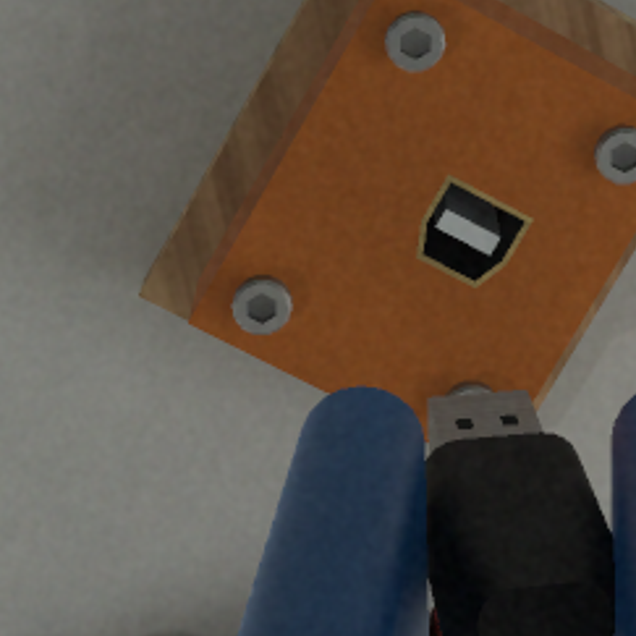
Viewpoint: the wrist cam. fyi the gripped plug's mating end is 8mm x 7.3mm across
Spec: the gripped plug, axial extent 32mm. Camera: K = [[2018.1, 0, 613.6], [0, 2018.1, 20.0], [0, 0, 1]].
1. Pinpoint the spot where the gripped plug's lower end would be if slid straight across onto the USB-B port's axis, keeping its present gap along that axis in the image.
(493,406)
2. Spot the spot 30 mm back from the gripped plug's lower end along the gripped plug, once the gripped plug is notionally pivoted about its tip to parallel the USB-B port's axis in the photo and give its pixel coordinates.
(500,620)
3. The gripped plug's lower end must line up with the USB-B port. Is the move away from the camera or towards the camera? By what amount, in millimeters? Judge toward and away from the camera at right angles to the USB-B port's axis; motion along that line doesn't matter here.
towards, 2.2 mm
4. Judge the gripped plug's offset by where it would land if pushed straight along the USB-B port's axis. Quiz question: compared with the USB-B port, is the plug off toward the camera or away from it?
Away from it
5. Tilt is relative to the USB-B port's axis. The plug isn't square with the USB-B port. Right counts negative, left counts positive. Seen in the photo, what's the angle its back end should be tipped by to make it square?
5°
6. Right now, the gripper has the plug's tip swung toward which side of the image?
Left
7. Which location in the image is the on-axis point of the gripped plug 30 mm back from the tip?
(539,627)
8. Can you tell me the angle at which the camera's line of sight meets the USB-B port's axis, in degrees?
18°
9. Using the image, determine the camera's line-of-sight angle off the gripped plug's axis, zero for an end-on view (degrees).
26°
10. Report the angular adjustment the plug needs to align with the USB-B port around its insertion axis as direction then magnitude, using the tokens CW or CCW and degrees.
CW 31
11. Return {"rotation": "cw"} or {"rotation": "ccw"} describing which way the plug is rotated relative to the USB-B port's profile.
{"rotation": "ccw"}
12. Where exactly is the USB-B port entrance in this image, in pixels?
(468,234)
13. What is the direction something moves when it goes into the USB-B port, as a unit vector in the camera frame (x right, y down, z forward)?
[-0.12, -0.21, 0.97]
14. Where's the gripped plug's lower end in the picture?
(477,434)
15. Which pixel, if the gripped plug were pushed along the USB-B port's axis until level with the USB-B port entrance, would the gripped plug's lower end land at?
(455,257)
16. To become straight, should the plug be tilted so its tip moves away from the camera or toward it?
It should be tilted so its tip moves away from the camera.
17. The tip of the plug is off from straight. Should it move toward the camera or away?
away
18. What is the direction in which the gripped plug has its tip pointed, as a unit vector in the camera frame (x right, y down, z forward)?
[-0.20, -0.23, 0.95]
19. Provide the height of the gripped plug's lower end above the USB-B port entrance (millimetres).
43.9 mm
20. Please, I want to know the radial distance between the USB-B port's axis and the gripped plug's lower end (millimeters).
2.7 mm
